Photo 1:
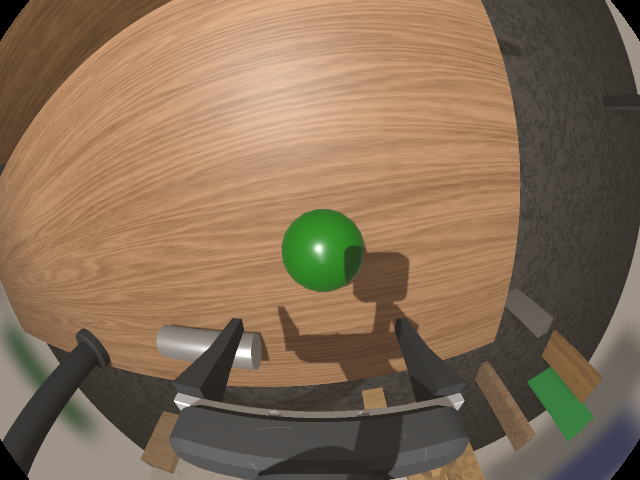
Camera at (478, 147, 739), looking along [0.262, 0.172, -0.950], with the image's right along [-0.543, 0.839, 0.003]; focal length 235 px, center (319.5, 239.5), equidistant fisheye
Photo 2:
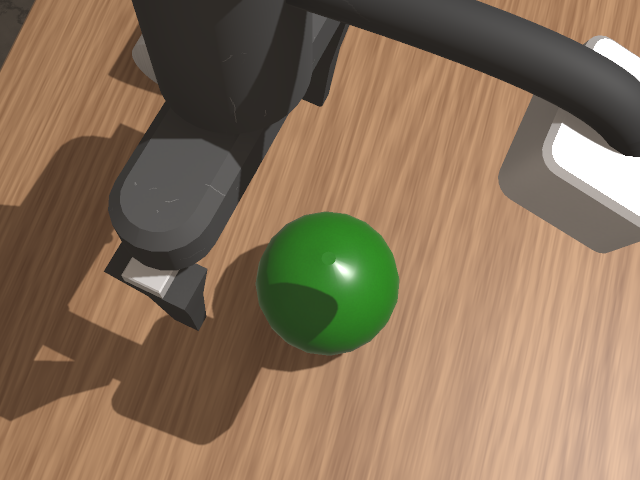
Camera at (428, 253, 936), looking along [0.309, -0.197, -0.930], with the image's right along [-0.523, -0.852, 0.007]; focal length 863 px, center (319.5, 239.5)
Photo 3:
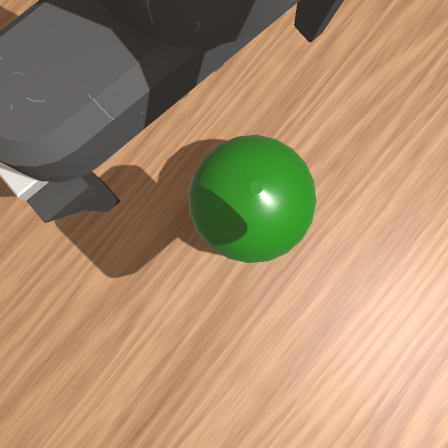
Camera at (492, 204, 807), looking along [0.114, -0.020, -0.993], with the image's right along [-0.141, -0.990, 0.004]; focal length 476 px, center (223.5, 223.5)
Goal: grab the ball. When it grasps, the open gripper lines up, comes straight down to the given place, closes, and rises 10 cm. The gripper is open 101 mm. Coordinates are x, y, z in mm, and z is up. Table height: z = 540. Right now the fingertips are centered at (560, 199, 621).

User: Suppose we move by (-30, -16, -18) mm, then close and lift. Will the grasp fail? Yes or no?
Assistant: Yes
